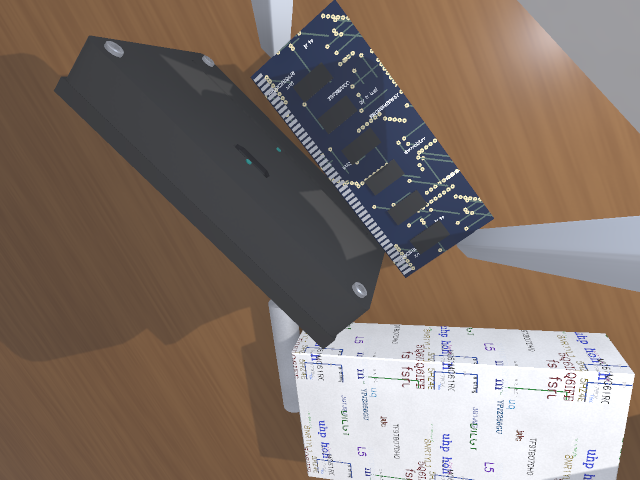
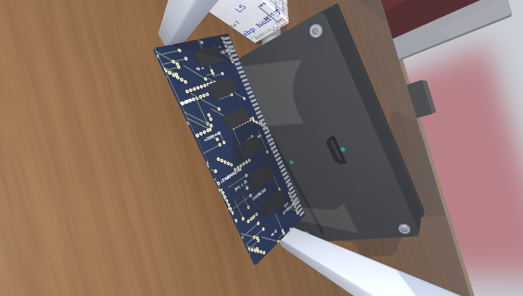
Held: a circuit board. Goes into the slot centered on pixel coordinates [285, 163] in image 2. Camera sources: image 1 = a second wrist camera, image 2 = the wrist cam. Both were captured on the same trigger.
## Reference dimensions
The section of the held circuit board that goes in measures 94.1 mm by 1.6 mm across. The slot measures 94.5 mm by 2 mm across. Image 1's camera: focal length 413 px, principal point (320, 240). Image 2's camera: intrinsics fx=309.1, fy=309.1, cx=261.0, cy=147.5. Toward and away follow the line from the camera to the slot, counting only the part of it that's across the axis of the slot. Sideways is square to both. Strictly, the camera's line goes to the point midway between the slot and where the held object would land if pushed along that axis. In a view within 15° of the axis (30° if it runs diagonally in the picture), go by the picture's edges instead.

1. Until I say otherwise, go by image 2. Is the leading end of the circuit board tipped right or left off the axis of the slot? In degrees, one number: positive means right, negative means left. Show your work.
Leading end at (267, 129)
30 mm back along its center line: (223, 154)
If it were straight, that would be at (234, 160)
The difference has a component of 13.2 px left
At about 2.44 px/mm, that's 13.2 / 2.44 = 5.4 mm
Its tail end leans asin(5.4 / 30) = 10° that way, so its leading end points right
=> 10
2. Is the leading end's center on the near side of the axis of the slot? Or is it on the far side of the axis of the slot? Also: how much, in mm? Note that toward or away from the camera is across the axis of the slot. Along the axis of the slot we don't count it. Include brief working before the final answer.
Image 2: leading end at (267, 129), slot at (285, 163)
Image 1: leading end at (330, 180), slot at (281, 148)
Let g be the gap along the axis, d the offset away from image 2's camera, and s the offset to the right in image 2
s ≈ -18.1 mm
In image 2 it looks -7.6 mm out along the axis: 0.65 g + 0.76 d + 0.07 s = -7.6
In image 1 it looks 3.3 mm out along the axis: 0.95 g + 0.3 d - 0.09 s = 3.3
Solving: g = 6.0 mm, d = -13.5 mm
=> near side, 13.5 mm
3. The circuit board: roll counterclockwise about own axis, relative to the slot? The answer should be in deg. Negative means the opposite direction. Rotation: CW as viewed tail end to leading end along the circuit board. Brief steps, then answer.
Across its leading end, its midline runs from (229, 39) to (302, 210)
Matched to the slot, that would run from (229, 39) to (302, 210)
So it's rolled about 0°
=> 0
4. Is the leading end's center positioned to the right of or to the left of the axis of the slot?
left
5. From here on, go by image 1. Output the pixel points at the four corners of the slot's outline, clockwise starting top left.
(194, 63), (197, 63), (364, 229), (363, 231)
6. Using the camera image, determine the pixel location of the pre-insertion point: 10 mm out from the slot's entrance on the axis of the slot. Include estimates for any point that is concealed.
(298, 129)
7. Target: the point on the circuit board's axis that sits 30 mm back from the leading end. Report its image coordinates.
(396, 129)
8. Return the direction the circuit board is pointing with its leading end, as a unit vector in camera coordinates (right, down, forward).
[-0.78, 0.58, 0.25]
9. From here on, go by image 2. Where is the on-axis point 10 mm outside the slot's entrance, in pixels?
(277, 173)
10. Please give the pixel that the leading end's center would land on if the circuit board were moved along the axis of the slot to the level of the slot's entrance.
(273, 123)
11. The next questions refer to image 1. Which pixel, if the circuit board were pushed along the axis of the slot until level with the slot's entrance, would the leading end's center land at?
(319, 192)
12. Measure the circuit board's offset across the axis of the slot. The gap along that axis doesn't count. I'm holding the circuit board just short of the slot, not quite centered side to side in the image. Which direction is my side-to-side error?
Rightward.
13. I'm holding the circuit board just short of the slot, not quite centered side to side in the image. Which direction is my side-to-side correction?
Leftward.
